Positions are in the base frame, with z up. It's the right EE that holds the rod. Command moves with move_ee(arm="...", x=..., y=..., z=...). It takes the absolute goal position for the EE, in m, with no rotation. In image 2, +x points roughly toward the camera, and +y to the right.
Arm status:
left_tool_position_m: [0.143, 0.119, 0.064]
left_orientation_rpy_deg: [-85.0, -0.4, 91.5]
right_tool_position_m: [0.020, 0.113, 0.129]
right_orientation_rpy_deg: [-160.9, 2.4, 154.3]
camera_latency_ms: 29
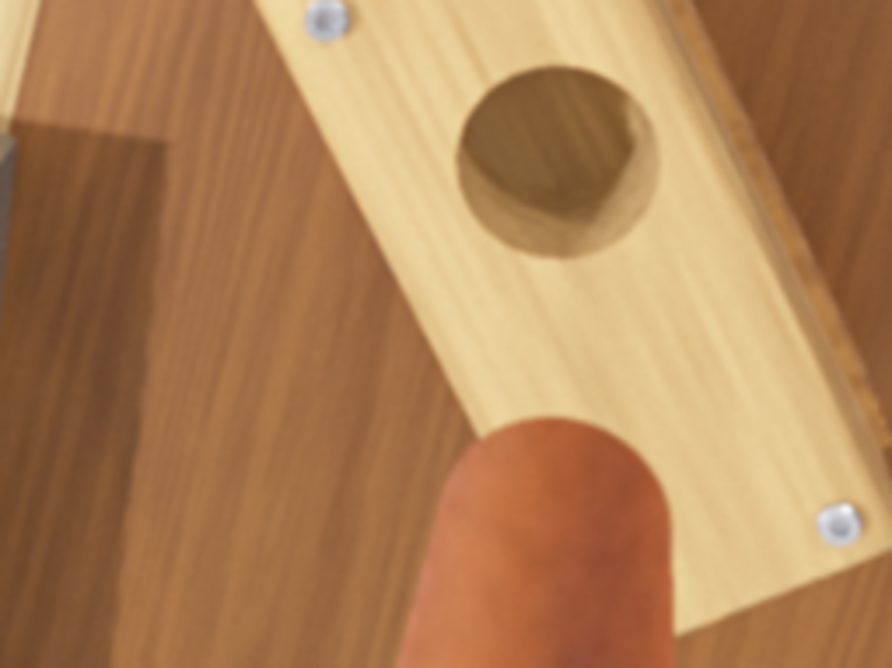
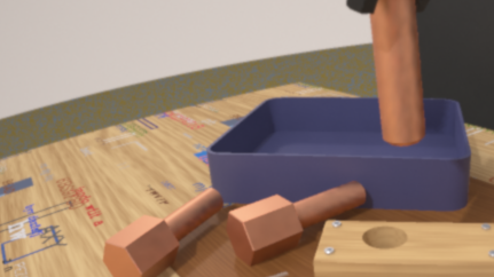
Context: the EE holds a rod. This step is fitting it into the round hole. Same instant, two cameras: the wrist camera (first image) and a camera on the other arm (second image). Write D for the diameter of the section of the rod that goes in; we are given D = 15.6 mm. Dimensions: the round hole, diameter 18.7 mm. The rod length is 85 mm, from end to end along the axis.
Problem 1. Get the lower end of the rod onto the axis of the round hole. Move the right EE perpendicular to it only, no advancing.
move_ee(arm="right", x=0.016, y=0.106, z=0.129)
